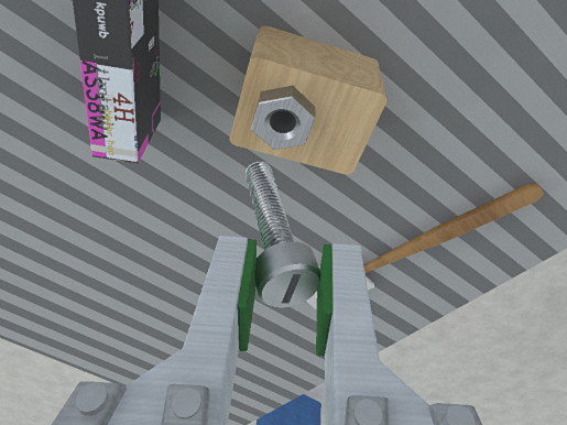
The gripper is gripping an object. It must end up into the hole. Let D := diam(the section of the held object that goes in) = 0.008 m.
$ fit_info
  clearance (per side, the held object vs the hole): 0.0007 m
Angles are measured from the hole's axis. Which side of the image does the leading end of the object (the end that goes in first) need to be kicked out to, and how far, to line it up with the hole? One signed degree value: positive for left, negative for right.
-16°

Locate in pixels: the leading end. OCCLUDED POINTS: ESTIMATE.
[258, 170]

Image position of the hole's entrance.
[282, 124]

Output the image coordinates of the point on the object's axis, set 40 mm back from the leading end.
[288, 277]

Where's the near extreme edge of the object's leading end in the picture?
[259, 160]

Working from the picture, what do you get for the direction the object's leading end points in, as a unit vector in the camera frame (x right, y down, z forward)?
[-0.26, -0.60, 0.76]

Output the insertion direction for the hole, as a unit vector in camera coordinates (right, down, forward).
[0.02, -0.59, 0.81]

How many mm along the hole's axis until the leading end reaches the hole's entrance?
26 mm

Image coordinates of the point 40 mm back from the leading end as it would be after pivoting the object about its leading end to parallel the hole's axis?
[238, 278]

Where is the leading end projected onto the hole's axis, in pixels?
[276, 171]

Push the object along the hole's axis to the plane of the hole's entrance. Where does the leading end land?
[266, 124]
